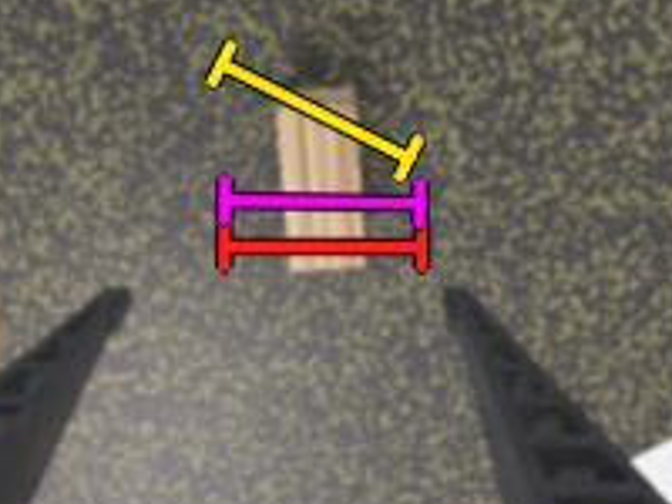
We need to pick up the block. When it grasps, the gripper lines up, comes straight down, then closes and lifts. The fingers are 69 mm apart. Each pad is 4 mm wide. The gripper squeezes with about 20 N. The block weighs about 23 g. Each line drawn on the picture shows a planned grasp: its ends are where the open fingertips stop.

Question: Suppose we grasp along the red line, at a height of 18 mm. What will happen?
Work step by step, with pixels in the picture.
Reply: Open fingertips: (224, 246) and (421, 246)
Way in: clear.
The fingers overlap it by 10 mm from their tips.
Width at the pads: 24 mm
Once gripped, the pads press on it head-on.
Weight: about 23 g
Center of mass: (322, 177), 24 mm horizontally from the middle of where it's gripped
The pads can hold that.
Answer: It's held firmly, and lifts cleanly.
